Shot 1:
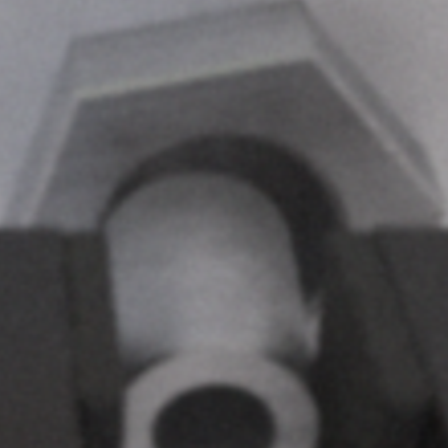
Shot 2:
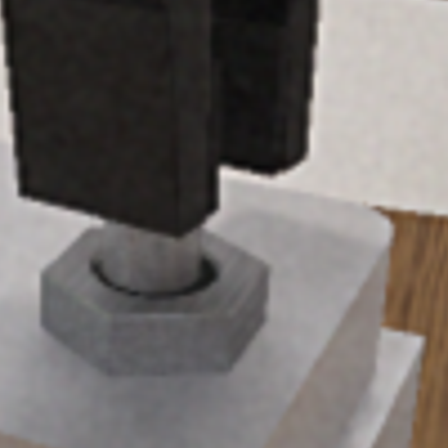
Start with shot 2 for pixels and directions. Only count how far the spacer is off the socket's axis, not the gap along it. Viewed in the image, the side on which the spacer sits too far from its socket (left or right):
Left

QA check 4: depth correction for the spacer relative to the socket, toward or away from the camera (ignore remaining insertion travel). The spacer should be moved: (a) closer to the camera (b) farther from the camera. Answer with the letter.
b
